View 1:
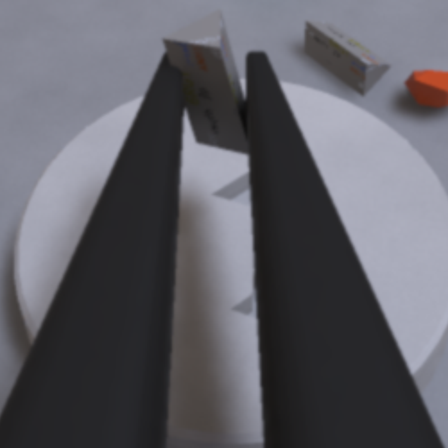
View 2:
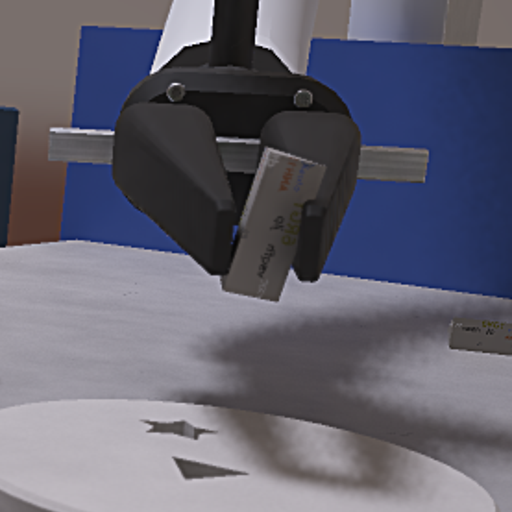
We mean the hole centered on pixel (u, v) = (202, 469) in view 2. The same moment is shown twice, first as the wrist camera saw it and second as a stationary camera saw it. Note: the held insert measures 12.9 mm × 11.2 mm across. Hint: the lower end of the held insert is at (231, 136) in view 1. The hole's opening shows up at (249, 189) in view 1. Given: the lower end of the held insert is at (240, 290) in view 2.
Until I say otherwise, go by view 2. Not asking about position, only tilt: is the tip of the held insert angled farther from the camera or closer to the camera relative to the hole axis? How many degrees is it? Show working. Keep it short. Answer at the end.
If it were straight, the held insert would be seen about 83° from end-on
It's seen about 81° from end-on
Its rear end leans 83 - 81 = 2° closer to the camera, so its tip points farther from the camera
Answer: 2° farther

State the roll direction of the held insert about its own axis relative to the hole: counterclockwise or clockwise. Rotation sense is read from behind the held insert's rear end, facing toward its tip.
clockwise

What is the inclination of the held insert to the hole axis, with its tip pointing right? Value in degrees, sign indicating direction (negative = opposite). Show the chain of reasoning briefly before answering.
Tip at (240, 290)
20 mm back along its center line: (275, 190)
If it were straight, that would be at (253, 185)
The difference has a component of 21.9 px right
At about 5.45 px/mm, that's 21.9 / 5.45 = 4.0 mm
Its rear end leans asin(4.0 / 20) = 12° that way, so its tip points left
Answer: -12

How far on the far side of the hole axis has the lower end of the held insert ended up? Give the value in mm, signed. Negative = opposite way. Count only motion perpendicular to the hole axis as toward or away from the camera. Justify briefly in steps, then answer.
View 2: tip at (240, 290), hole at (202, 469)
View 1: tip at (231, 136), hole at (249, 189)
Let g be the gap along the axis, d the offset away from view 2's camera, and s the offset to the right in view 2
s ≈ 2.6 mm
In view 2 it looks 34.7 mm out along the axis: 0.97 g + 0.25 d = 34.7
In view 1 it looks 10.5 mm out along the axis: 0.67 g - 0.74 d + 0.04 s = 10.5
Solving: g = 31.9 mm, d = 14.9 mm
Answer: +14.9
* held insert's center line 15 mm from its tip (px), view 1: (215, 79)
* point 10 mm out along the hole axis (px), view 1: (248, 160)
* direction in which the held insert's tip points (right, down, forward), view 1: [0.23, 0.82, 0.52]
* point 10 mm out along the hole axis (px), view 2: (209, 417)
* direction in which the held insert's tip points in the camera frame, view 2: [-0.27, 0.92, 0.27]
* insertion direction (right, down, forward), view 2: [-0.09, 0.98, 0.19]
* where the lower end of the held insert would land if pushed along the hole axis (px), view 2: (219, 453)
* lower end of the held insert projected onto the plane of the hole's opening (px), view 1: (234, 239)
